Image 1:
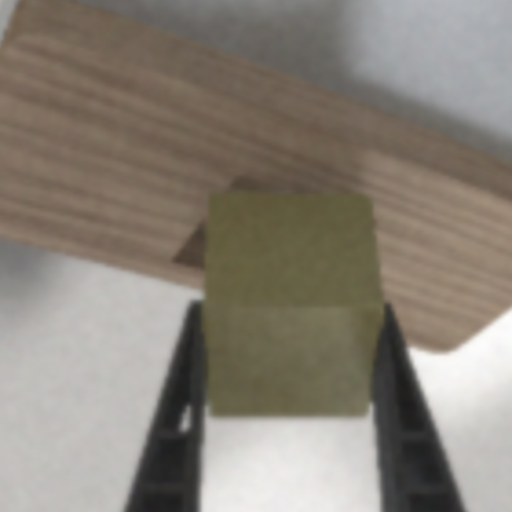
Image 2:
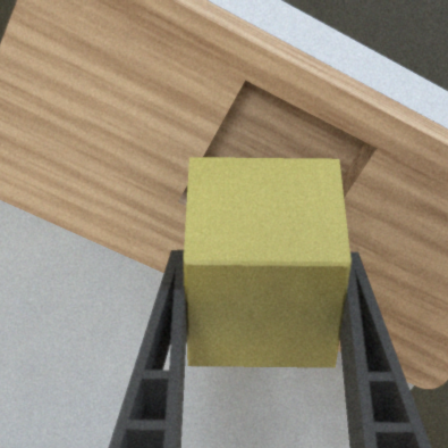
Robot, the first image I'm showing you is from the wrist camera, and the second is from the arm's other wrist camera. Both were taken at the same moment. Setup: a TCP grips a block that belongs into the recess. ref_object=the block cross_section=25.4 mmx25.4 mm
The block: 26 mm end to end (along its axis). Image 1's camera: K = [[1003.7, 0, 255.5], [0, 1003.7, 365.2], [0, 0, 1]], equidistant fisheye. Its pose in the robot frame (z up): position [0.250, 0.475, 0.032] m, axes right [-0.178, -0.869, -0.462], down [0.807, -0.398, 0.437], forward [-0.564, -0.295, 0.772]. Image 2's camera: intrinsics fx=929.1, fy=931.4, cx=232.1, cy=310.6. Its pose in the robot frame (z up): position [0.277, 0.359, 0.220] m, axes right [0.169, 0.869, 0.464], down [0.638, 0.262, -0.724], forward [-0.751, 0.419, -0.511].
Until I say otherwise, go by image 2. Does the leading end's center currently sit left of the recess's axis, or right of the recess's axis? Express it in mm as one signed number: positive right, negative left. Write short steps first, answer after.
Leading end at (261, 212), recess at (275, 175)
Gap along the axis ≈ 5.5 mm
Pushed straight in, it lands at (261, 198)
Its miss has a component of 14.3 px left
Scale that way ≈ 5.45 px/mm
Offset = 14.3 / 5.45 = 2.6 mm
=> -2.6

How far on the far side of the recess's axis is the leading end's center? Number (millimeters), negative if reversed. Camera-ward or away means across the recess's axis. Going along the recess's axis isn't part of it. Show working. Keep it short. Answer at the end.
Image 2: leading end at (261, 212), recess at (275, 175)
Image 1: leading end at (287, 251), recess at (272, 241)
Let g be the gap along the axis, d the offset away from image 2's camera, and s the offset to the right in image 2
s ≈ -2.6 mm
In image 2 it looks 6.4 mm out along the axis: 0.44 g + 0.9 d + 0.02 s = 6.4
In image 1 it looks 1.8 mm out along the axis: 0.81 g - 0.59 d + 0.01 s = 1.8
Solving: g = 5.5 mm, d = 4.5 mm
=> 4.5

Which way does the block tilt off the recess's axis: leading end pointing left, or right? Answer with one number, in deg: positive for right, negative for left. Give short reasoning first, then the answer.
Leading end at (261, 212)
20 mm back along its center line: (263, 293)
If it were straight, that would be at (262, 271)
The difference has a component of 0.7 px right
At about 6.1 px/mm, that's 0.7 / 6.1 = 0.1 mm
Its tail end leans asin(0.1 / 20) = 0° that way
=> 0

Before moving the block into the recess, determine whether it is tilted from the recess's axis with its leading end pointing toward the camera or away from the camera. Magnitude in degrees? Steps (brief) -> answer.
Leading end at (261, 212)
20 mm back along its center line: (263, 293)
If it were straight, that would be at (262, 271)
The difference has a component of 23.4 px away from the camera
At about 5.14 px/mm, that's 23.4 / 5.14 = 4.6 mm
Its tail end leans asin(4.6 / 20) = 13° that way, so its leading end points toward the camera
=> toward, 13°

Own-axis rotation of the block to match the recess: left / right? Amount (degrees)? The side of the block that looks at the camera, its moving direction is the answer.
right, 27°

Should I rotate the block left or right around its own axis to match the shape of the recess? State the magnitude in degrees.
right, 27°
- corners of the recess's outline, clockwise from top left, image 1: (237, 174), (378, 221), (300, 297), (170, 261)
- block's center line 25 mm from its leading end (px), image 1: (290, 362)
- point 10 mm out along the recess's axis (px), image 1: (273, 289)
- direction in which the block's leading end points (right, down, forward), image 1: [0.00, -0.74, 0.67]
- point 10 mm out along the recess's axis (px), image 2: (276, 201)
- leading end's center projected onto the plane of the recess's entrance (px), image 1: (286, 225)
